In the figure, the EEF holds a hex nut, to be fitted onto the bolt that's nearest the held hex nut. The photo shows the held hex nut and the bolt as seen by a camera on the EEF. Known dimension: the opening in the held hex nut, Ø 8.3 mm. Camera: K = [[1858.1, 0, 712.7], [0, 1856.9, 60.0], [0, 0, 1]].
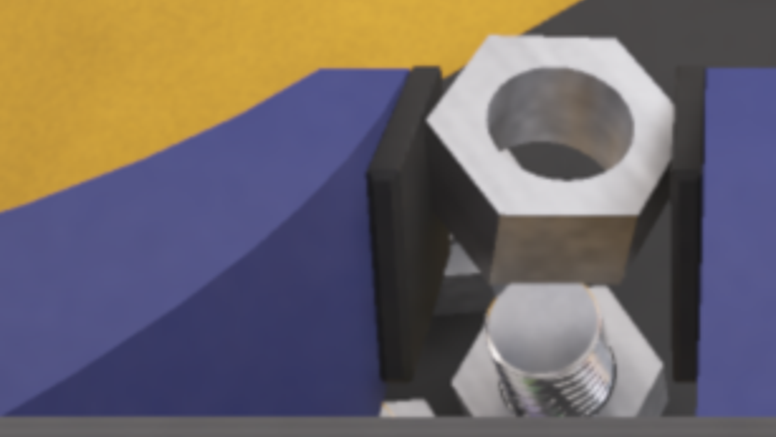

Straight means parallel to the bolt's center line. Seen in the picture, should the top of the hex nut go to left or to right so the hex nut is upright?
left
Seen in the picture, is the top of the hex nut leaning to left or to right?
right
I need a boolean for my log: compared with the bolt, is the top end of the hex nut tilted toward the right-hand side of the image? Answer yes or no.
yes
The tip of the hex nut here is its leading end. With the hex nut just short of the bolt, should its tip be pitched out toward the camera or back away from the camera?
Back away from the camera
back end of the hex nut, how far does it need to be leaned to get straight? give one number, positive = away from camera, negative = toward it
-6°
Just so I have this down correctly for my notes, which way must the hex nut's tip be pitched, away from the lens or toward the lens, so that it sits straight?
Away
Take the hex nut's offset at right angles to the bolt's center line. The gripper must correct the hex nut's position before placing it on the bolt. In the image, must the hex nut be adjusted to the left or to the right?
To the left
